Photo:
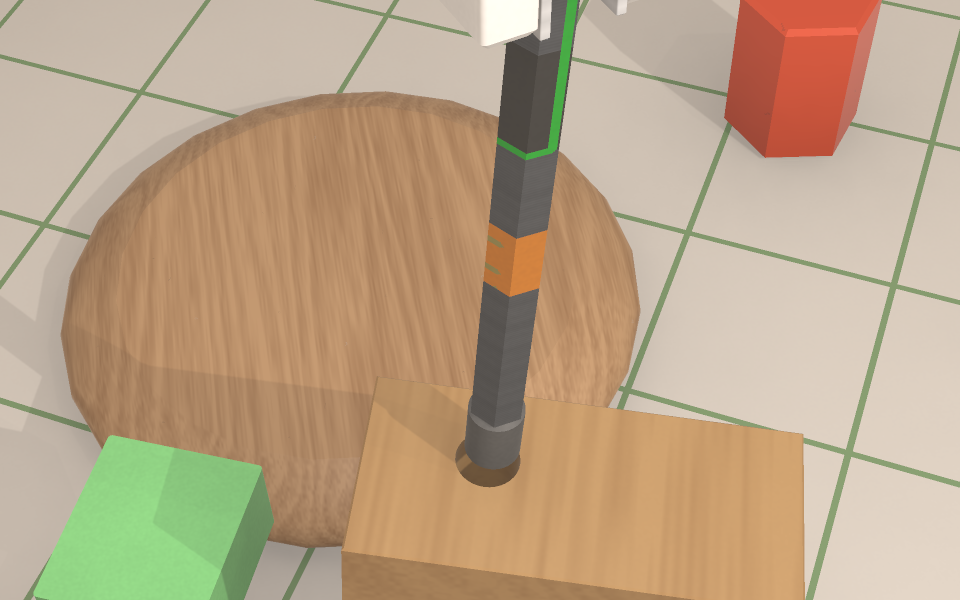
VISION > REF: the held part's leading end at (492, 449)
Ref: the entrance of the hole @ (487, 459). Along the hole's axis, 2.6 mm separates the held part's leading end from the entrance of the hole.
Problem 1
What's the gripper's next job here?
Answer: It's lined up and straight, so push it straight in.
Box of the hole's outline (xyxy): [455, 432, 520, 487]
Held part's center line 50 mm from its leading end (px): (517, 235)
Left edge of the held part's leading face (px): (470, 446)
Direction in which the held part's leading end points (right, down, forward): [-0.06, 0.62, 0.78]
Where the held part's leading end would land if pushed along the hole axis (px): (490, 458)
